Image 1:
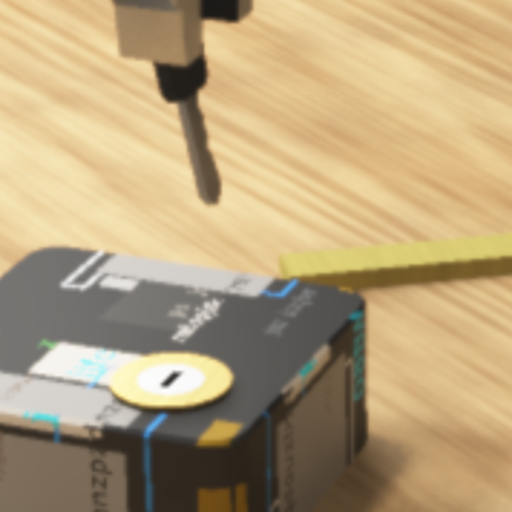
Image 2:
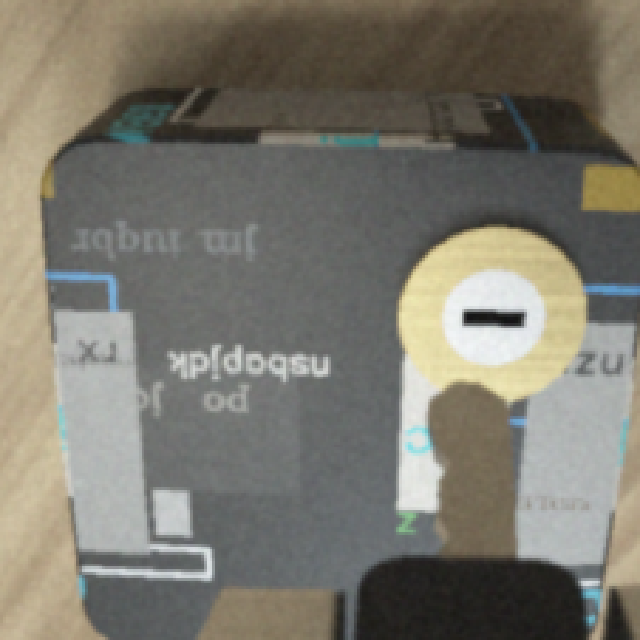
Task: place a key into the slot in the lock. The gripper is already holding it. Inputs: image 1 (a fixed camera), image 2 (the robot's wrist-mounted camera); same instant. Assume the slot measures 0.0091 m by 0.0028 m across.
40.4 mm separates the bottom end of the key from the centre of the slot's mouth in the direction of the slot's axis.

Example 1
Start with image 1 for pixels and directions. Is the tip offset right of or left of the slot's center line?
Right
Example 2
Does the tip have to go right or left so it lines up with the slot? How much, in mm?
Left, 10.5 mm
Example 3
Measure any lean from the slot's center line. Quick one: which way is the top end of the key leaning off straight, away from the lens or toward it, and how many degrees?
Away from the lens, 7.9°
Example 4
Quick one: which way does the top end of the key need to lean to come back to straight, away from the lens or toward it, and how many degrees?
Toward the lens, 7.9°
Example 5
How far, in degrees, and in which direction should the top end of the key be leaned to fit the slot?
11.3° to the right
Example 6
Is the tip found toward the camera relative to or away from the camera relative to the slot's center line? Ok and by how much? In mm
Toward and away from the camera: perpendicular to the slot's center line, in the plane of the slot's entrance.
Away, 3.4 mm
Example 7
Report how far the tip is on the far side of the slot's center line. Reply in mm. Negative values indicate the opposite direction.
+3.4
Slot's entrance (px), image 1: (170, 379)
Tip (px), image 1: (213, 204)
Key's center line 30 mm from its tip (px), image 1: (182, 72)
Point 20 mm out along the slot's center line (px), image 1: (168, 297)
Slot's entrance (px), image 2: (493, 318)
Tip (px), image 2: (466, 389)
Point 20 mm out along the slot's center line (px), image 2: (509, 378)
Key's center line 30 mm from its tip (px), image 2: (470, 613)
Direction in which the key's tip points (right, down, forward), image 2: [0.05, -0.58, 0.81]
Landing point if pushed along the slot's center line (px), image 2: (444, 262)
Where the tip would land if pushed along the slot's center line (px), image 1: (218, 371)
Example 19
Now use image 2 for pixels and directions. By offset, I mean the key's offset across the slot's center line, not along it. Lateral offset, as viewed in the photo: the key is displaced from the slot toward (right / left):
Left
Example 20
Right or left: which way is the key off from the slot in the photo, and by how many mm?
Left, 5.1 mm
